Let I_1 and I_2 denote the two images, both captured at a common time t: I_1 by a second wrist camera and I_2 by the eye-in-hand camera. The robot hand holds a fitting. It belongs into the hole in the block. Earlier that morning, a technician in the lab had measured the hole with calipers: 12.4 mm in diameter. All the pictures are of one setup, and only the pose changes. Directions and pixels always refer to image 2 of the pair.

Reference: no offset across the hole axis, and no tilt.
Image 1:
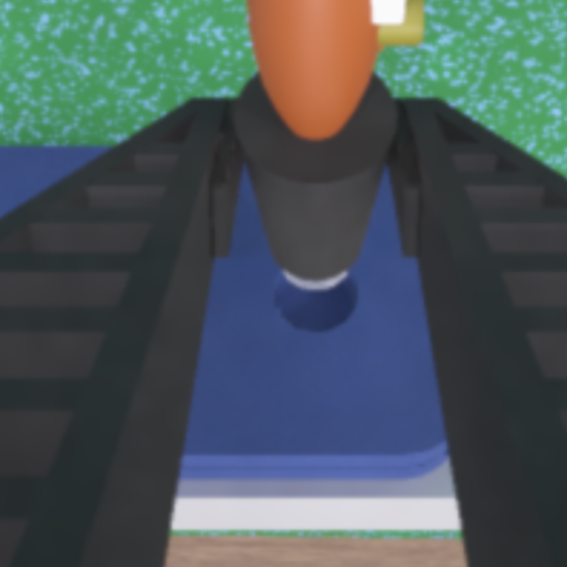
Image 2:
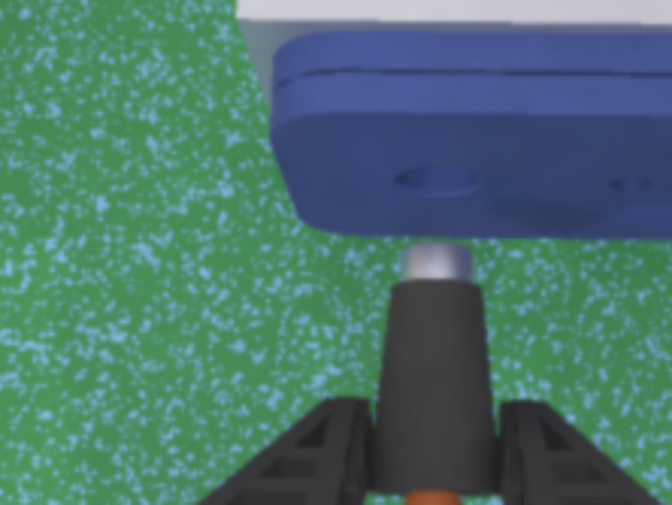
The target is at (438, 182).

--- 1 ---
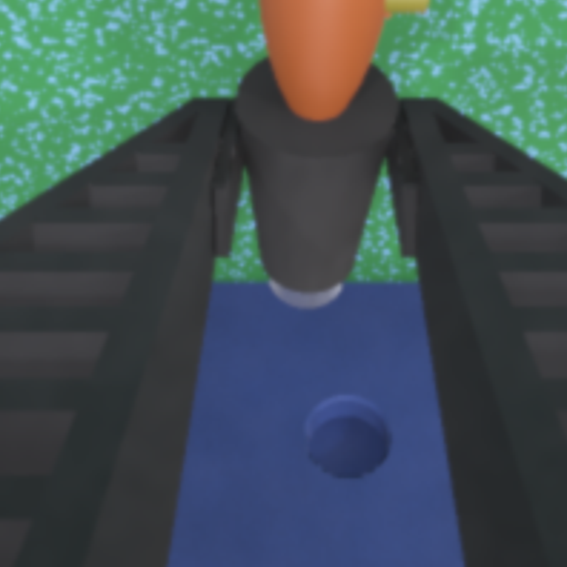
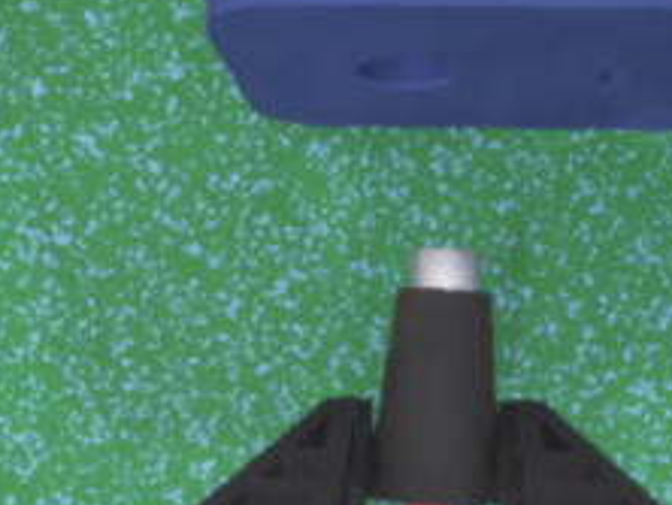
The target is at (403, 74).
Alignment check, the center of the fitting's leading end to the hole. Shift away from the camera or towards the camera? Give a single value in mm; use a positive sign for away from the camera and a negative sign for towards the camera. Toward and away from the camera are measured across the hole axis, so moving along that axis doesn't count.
-13
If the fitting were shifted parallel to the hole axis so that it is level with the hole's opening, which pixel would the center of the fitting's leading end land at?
(448, 101)
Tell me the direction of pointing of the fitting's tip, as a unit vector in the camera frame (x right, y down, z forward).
[0.06, -1.00, -0.02]
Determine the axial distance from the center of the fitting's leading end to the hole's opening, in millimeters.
22 mm

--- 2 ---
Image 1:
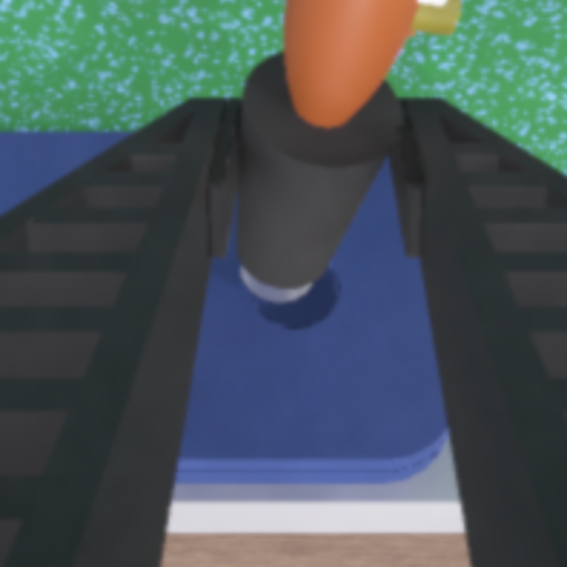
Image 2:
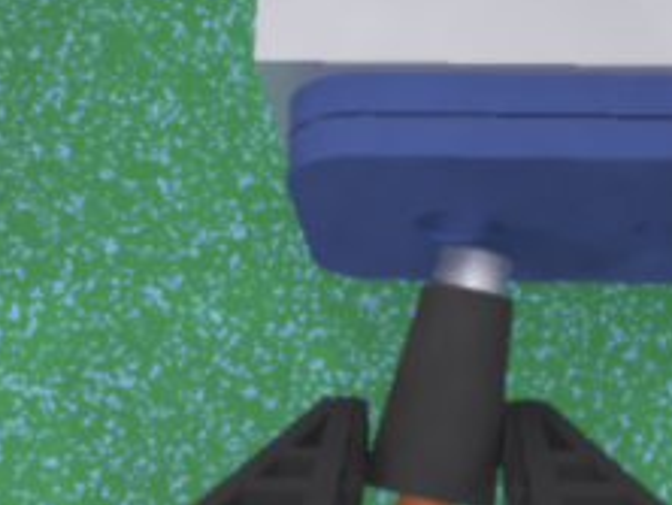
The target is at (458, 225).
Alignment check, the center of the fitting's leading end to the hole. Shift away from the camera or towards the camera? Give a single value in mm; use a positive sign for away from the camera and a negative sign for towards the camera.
0
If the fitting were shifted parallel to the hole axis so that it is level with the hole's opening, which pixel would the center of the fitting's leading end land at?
(476, 226)
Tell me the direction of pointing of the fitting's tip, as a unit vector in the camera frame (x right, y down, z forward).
[0.20, -0.98, 0.02]
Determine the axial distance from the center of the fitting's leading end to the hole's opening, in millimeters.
4 mm

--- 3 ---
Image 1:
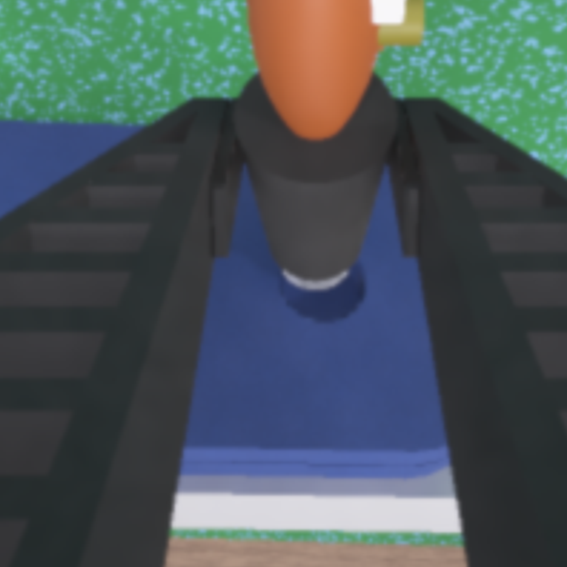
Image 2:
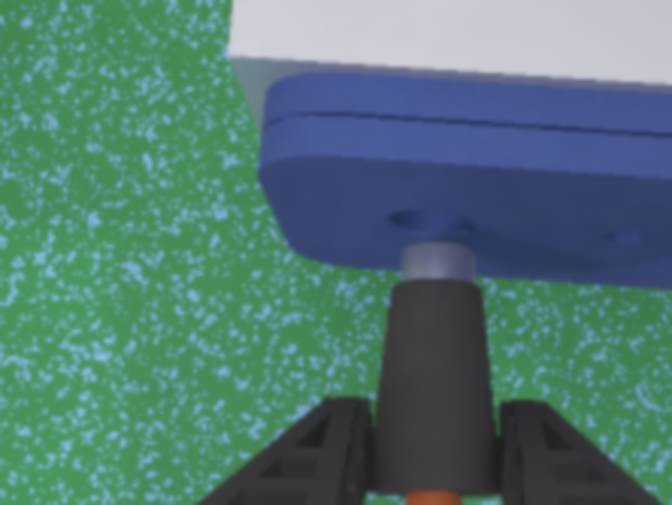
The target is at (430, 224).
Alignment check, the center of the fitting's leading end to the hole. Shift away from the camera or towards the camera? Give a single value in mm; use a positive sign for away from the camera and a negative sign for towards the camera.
-2
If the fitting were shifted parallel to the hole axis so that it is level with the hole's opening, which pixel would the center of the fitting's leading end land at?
(439, 228)
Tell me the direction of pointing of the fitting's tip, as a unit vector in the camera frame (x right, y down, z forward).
[0.02, -0.99, 0.14]
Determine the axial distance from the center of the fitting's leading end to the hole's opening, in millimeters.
4 mm
